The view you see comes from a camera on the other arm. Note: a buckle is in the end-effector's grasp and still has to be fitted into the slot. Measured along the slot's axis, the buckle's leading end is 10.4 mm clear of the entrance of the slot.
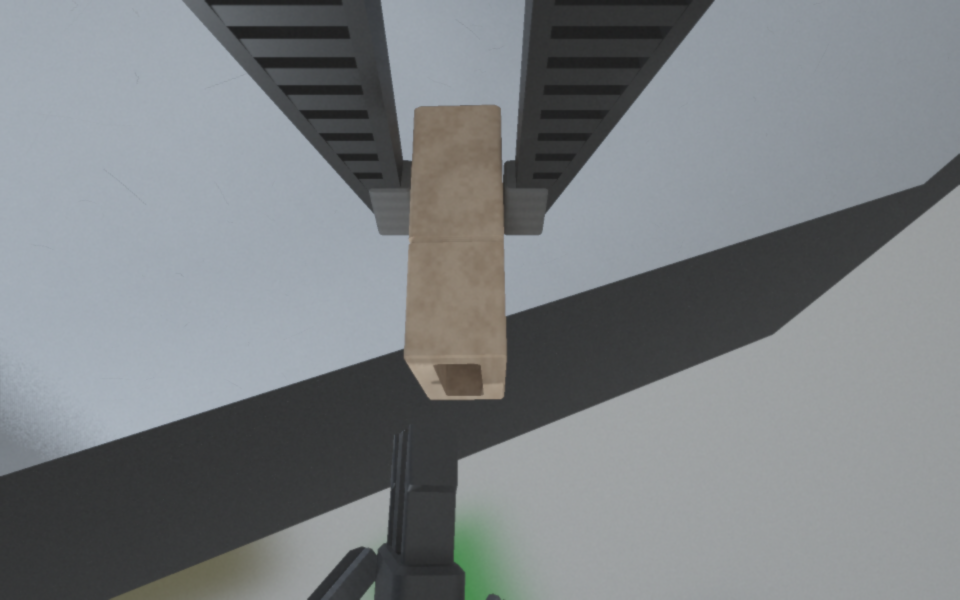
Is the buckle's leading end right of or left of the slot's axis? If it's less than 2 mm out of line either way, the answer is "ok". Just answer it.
left
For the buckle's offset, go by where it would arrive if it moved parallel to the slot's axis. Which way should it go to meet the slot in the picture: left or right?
Right
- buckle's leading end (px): (422,431)
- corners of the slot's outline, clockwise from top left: (432,364), (480,363), (484,395), (446,396)
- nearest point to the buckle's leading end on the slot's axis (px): (461,435)
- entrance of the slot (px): (461,382)
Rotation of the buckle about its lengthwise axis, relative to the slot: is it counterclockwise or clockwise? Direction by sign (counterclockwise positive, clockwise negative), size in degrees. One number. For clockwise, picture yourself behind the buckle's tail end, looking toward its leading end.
-16
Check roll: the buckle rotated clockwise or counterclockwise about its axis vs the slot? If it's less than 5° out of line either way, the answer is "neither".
clockwise
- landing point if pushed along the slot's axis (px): (424,374)
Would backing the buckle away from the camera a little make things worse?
No
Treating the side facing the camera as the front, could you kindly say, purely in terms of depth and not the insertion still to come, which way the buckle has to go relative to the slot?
Toward the back
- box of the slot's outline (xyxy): [432, 363, 484, 396]
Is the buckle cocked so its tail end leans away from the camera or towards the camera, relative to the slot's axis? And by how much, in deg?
away, 3°
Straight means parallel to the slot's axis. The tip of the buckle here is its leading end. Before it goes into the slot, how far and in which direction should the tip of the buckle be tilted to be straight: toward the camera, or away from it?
3° away from the camera
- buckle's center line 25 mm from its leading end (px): (414,584)
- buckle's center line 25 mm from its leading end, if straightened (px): (418,585)
